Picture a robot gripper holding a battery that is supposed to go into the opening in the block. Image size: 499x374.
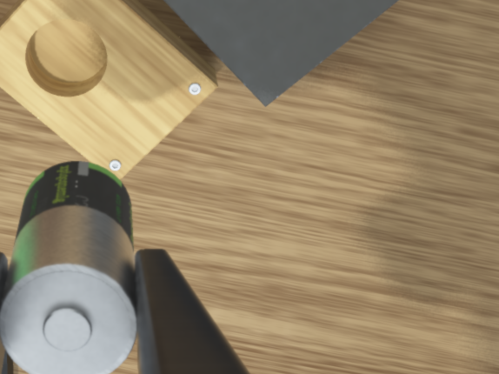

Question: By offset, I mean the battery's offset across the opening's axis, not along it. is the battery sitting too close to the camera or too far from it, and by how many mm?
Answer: too far from the camera, 3.9 mm
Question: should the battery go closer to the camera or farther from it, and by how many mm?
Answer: closer to the camera, 3.9 mm
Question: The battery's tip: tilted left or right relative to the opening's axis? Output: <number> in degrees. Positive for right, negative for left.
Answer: -1
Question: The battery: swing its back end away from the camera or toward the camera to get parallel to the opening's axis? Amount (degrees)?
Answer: away, 5°
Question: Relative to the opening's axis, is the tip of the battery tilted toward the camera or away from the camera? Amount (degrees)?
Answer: away, 5°
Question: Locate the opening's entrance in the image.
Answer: [66, 58]
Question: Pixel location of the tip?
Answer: [77, 210]
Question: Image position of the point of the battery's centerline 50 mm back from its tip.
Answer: [67, 327]
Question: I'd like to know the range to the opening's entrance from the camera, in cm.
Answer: 29.4 cm
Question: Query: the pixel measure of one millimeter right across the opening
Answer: 3.1
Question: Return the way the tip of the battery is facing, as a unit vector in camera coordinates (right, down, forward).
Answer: [0.02, -0.33, 0.94]
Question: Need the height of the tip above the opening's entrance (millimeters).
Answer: 89.3 mm
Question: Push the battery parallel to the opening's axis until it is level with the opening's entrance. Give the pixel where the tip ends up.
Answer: [96, 75]
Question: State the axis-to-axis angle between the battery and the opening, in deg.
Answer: 5°
